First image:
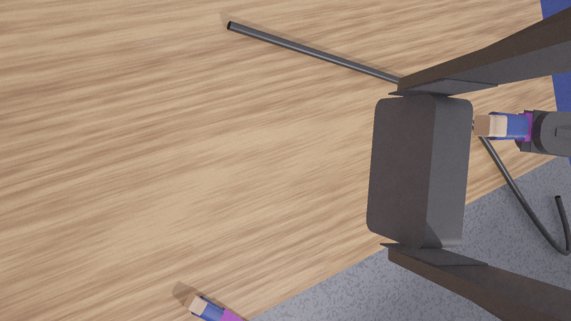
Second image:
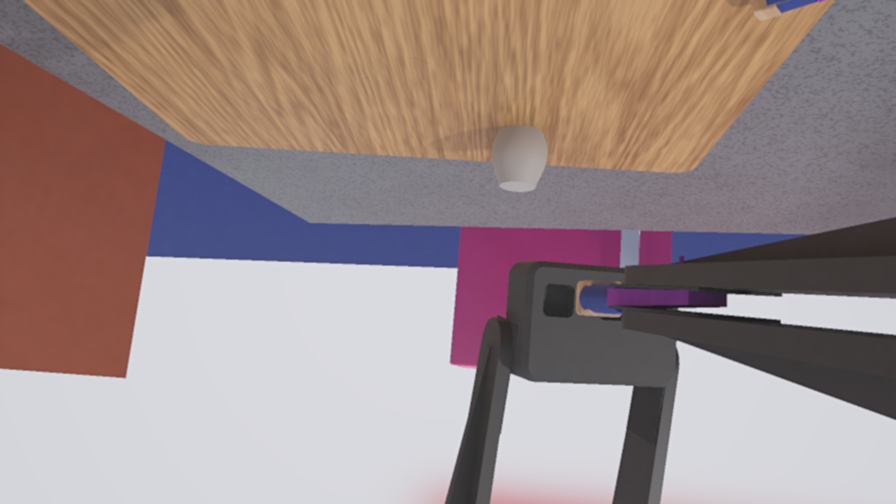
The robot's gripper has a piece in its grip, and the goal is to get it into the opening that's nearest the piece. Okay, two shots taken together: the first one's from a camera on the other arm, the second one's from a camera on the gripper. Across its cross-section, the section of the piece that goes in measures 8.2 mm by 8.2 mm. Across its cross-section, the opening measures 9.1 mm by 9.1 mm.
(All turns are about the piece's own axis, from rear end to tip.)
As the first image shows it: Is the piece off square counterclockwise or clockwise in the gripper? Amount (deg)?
0°
